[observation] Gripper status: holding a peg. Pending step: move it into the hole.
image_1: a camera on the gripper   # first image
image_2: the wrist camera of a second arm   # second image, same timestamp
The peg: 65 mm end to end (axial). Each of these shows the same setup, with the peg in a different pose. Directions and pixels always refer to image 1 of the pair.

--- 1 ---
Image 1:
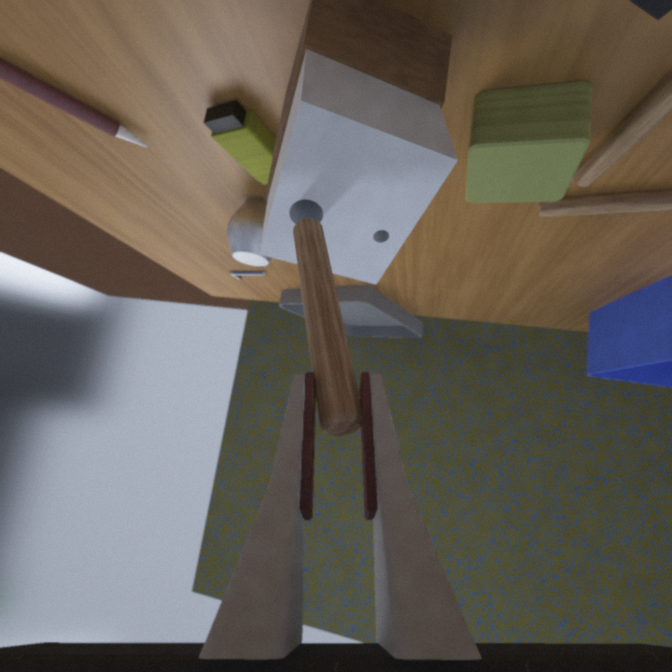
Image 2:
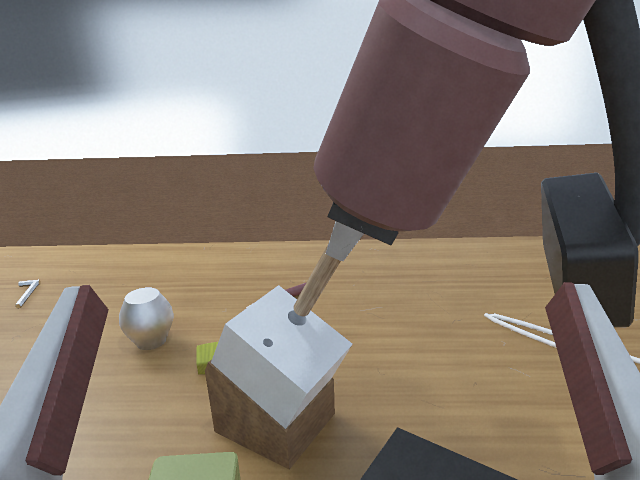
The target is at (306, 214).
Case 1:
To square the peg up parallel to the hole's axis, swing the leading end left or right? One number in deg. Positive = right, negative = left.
8
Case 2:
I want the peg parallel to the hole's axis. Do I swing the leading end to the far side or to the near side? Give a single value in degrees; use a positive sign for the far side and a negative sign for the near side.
-3

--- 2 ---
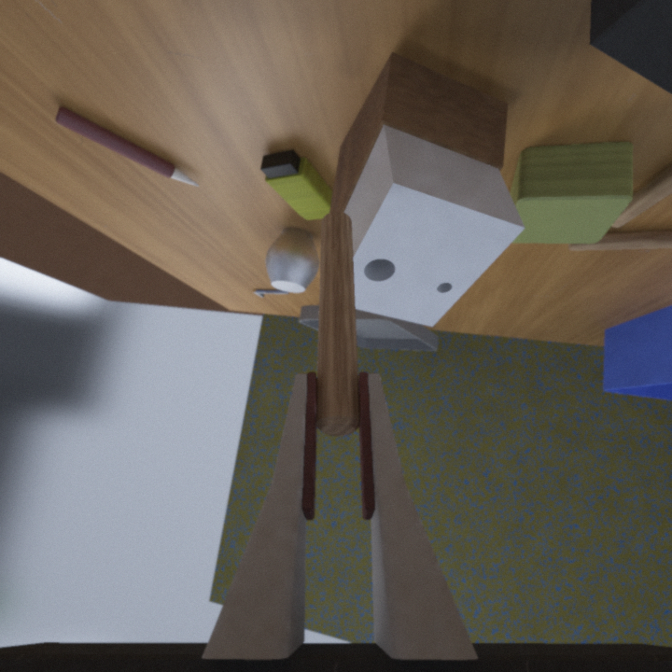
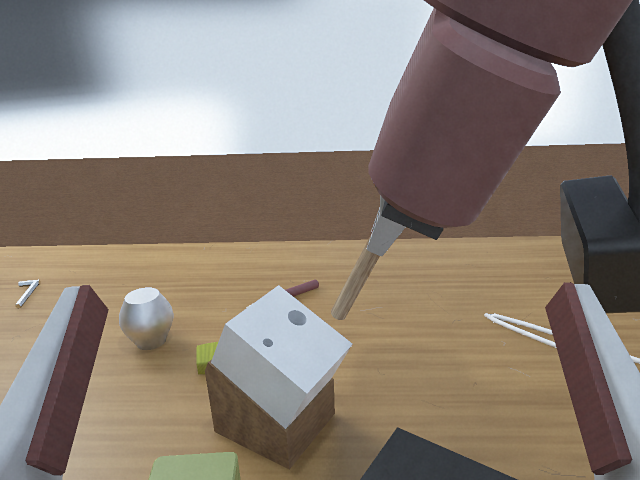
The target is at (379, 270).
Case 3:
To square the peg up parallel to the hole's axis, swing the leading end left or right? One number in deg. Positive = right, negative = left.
0
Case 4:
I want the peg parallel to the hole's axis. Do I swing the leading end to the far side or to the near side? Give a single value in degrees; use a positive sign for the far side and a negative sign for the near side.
1
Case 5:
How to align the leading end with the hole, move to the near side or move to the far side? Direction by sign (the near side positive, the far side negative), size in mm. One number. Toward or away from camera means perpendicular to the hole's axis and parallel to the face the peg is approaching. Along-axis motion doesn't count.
-22.0

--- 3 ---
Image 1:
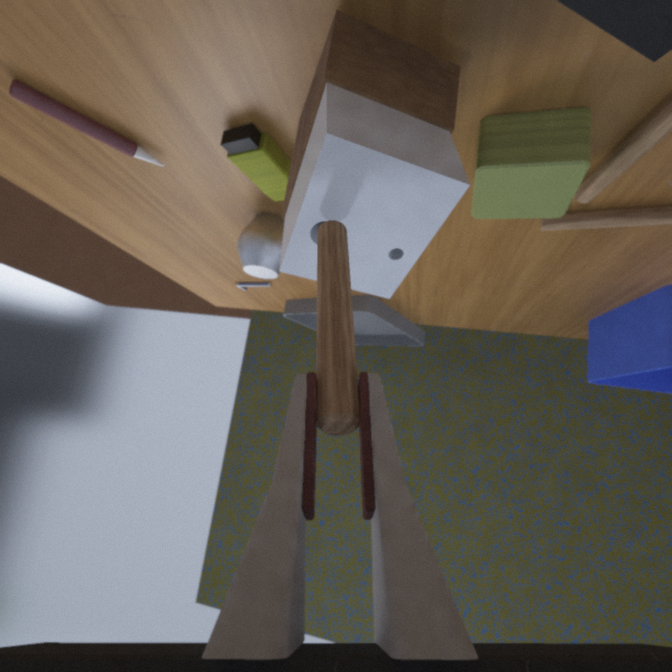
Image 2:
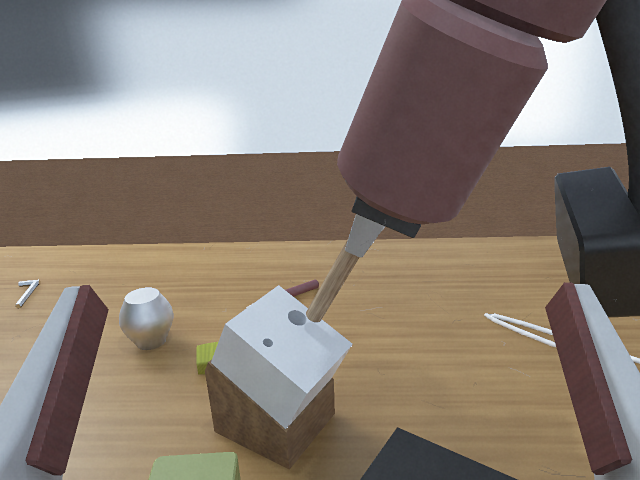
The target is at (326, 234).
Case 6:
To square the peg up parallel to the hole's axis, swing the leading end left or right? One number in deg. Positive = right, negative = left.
1
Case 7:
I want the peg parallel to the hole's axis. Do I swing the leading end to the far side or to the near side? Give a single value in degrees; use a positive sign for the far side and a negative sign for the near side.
-2
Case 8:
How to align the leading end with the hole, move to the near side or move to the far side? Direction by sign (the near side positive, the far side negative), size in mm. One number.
-7.2

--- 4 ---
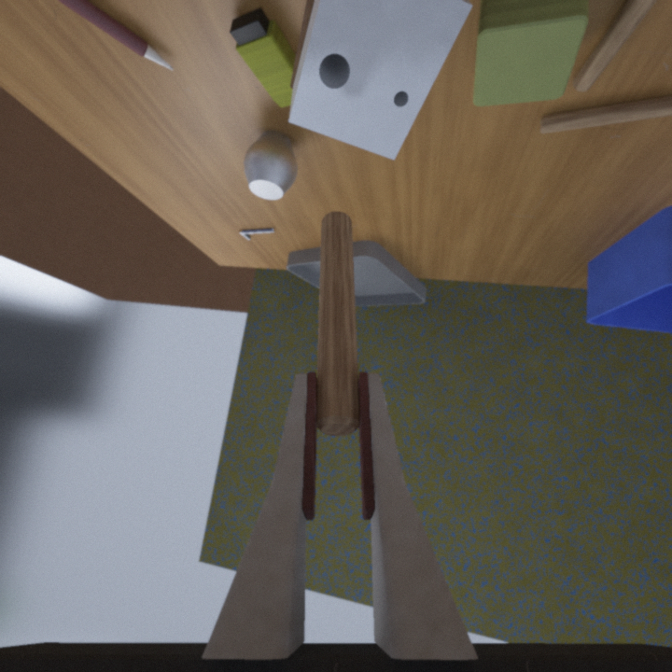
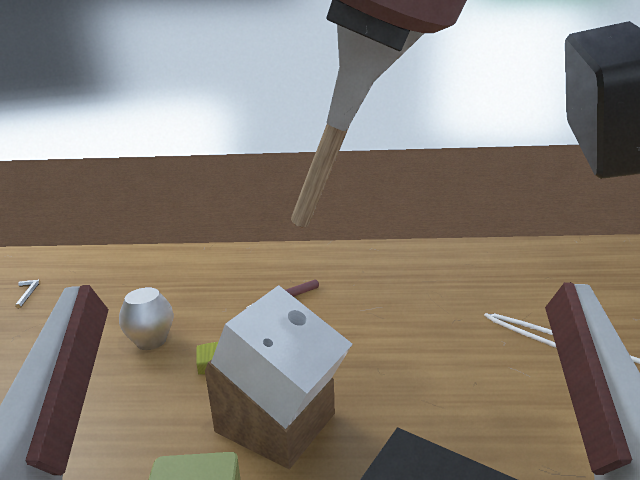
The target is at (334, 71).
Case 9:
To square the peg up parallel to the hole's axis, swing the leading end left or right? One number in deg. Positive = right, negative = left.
0
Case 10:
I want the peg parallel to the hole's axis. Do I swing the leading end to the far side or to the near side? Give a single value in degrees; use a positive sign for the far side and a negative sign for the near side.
1
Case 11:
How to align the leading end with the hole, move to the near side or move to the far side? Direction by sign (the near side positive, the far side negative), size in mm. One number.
19.0

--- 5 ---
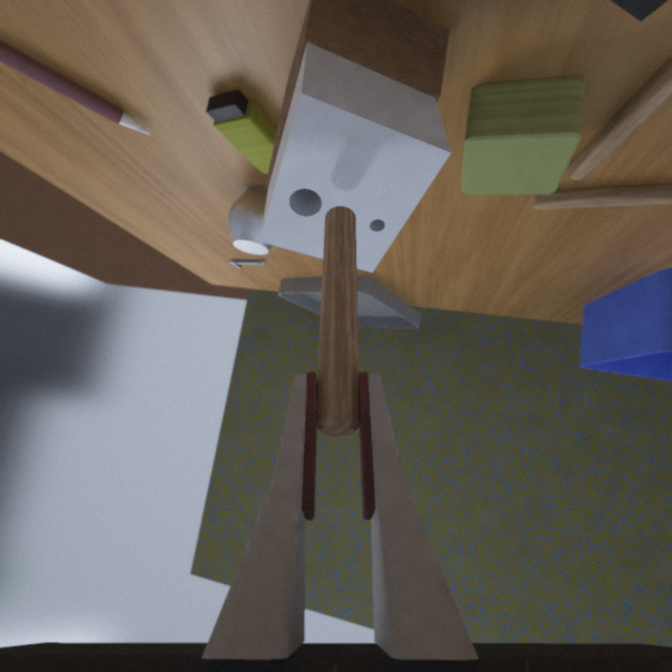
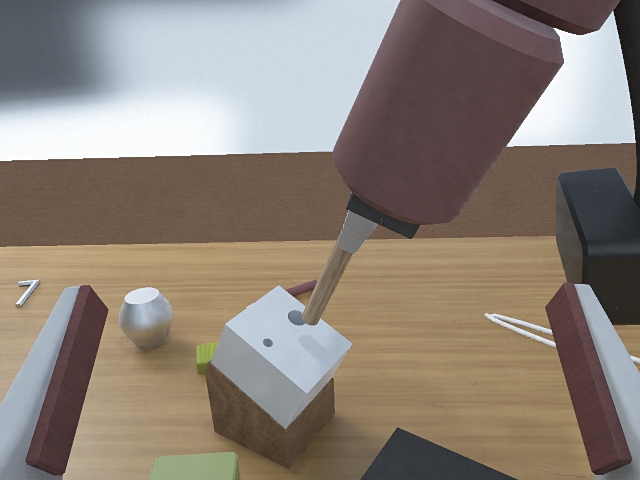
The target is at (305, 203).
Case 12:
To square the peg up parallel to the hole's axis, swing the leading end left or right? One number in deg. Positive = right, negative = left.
0
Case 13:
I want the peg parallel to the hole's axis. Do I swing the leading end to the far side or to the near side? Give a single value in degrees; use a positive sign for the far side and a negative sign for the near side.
1
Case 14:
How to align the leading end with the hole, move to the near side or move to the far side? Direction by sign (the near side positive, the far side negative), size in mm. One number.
-6.0

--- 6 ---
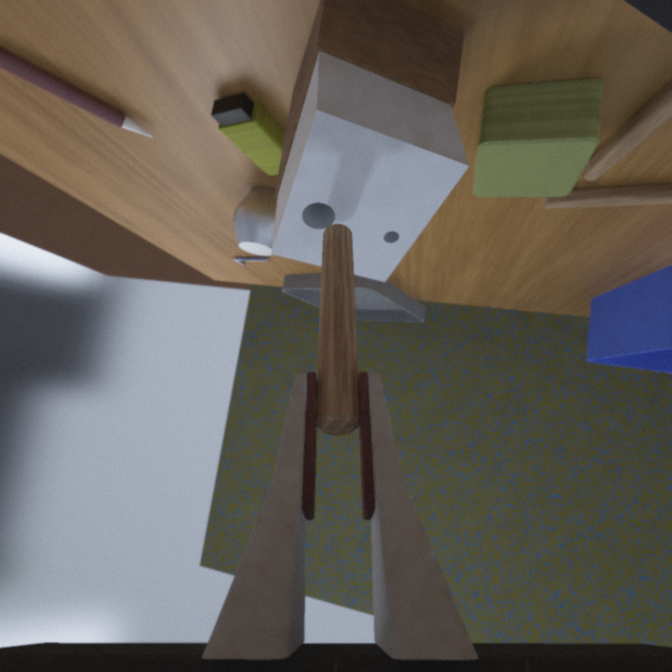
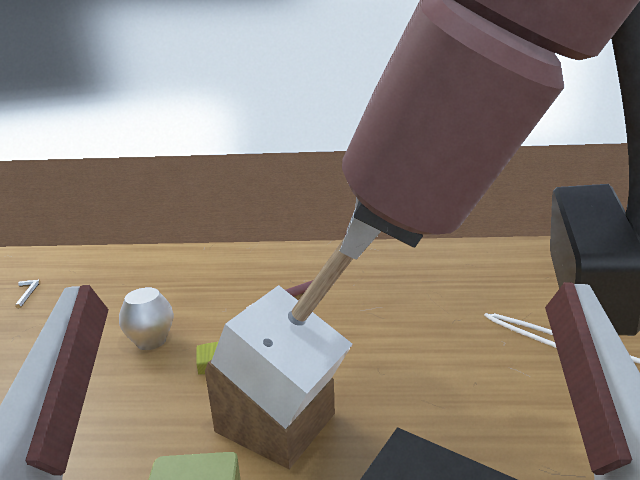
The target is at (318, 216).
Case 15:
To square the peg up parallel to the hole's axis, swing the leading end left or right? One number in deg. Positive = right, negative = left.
-1
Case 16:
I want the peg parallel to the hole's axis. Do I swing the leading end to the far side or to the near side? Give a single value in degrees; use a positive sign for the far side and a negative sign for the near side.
-8
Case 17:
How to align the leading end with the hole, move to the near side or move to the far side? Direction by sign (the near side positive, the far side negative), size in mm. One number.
0.1
